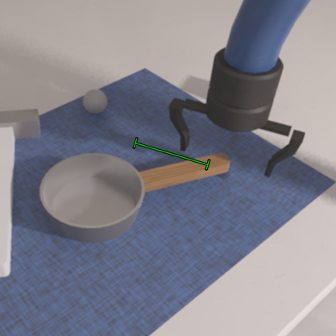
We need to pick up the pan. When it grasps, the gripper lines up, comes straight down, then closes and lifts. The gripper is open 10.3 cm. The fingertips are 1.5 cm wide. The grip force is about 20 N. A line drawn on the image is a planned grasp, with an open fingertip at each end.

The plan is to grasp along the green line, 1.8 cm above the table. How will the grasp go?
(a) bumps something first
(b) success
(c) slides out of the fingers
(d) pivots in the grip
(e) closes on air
a
